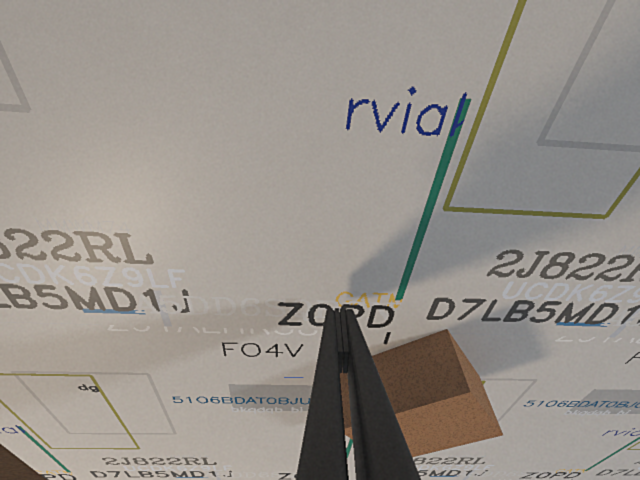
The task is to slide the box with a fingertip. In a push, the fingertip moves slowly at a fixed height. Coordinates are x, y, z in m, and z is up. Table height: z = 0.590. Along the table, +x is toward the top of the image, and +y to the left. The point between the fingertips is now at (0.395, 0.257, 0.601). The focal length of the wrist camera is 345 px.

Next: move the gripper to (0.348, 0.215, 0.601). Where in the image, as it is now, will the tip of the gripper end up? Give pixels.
(415, 372)

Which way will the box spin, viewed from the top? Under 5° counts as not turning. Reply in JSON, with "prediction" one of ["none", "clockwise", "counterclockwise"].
{"prediction": "clockwise"}
